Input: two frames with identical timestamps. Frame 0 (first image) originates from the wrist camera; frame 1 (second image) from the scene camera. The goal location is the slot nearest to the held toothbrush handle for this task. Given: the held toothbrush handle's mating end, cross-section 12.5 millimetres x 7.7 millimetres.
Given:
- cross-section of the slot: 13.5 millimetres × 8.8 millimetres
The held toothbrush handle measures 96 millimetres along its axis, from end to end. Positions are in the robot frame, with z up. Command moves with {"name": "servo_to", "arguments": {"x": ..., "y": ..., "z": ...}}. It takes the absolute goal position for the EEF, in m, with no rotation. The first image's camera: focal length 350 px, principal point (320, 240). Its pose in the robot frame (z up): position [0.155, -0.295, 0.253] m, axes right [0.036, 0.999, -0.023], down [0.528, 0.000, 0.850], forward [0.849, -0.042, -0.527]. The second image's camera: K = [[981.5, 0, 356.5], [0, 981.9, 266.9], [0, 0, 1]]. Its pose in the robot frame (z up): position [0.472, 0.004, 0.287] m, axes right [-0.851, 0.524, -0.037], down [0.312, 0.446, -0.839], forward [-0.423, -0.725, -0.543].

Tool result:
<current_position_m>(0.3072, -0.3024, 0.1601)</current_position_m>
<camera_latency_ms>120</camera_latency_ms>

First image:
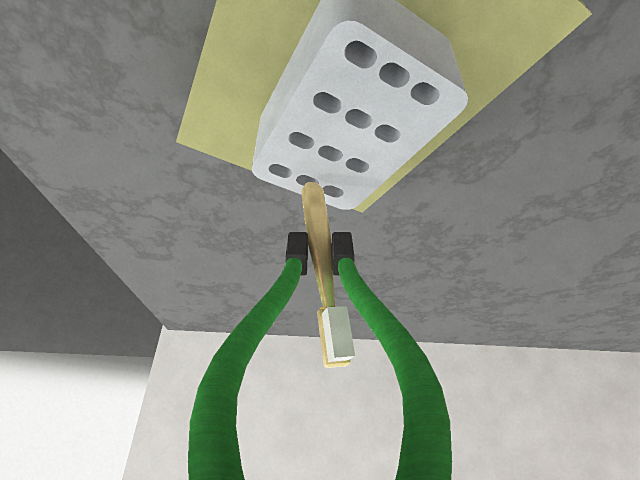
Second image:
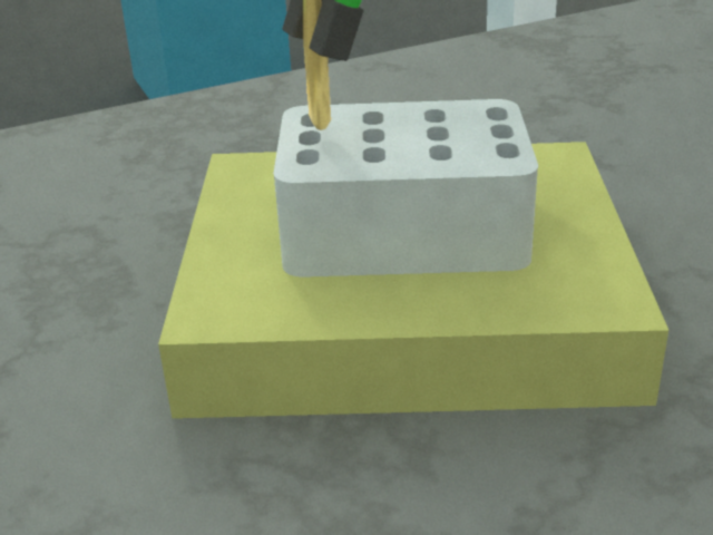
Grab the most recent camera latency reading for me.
120 ms

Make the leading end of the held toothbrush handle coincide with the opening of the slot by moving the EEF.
{"name": "servo_to", "arguments": {"x": 0.3109, "y": -0.3051, "z": 0.1545}}

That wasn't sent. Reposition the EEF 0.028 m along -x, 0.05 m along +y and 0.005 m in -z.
{"name": "servo_to", "arguments": {"x": 0.2792, "y": -0.2524, "z": 0.1551}}
